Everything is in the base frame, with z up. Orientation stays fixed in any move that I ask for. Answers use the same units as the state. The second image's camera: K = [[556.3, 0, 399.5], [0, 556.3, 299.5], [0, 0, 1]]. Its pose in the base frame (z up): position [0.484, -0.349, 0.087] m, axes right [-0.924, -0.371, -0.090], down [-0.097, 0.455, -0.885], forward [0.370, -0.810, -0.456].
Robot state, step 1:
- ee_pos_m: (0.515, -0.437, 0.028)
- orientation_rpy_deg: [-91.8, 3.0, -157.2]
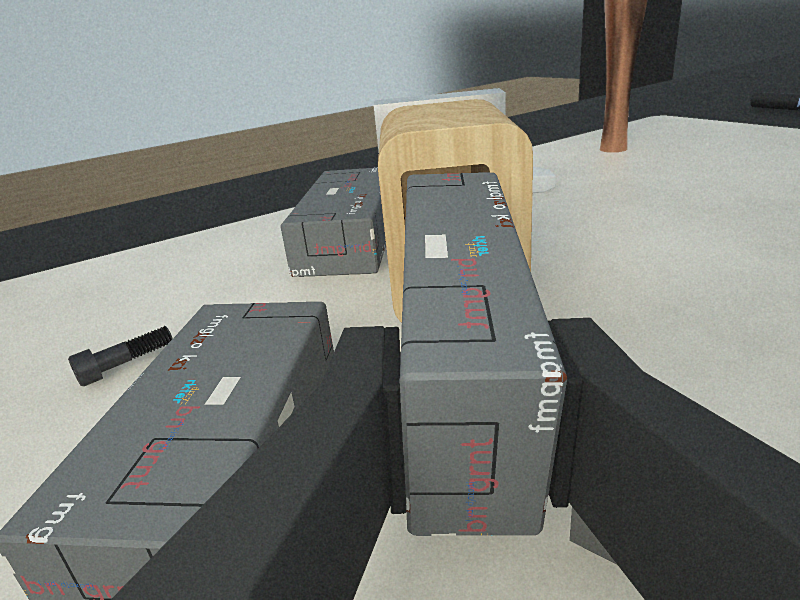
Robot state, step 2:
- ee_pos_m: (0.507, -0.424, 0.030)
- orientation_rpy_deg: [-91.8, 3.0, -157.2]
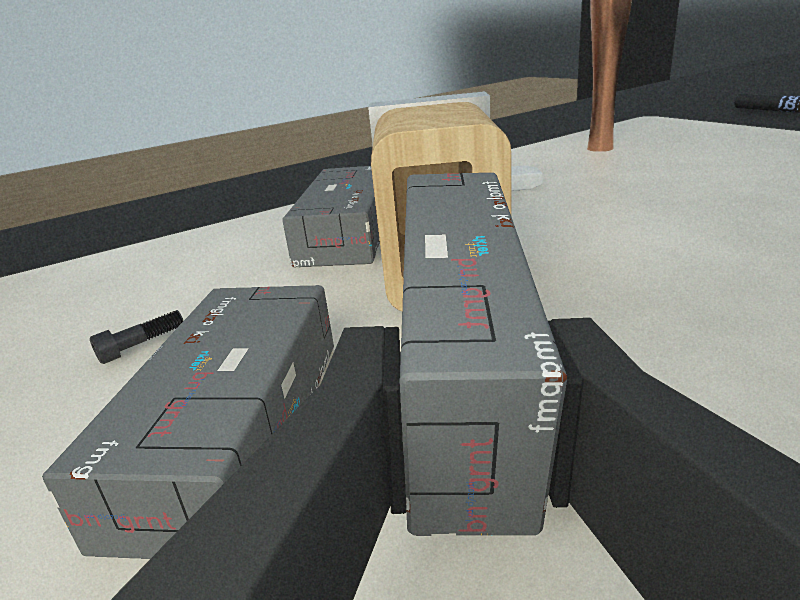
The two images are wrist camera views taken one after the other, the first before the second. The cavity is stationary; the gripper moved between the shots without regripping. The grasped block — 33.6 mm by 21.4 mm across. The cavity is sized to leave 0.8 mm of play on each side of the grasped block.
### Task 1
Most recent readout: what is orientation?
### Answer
[-91.8, 3.0, -157.2]

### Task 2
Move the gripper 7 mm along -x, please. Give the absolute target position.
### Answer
(0.500, -0.424, 0.030)
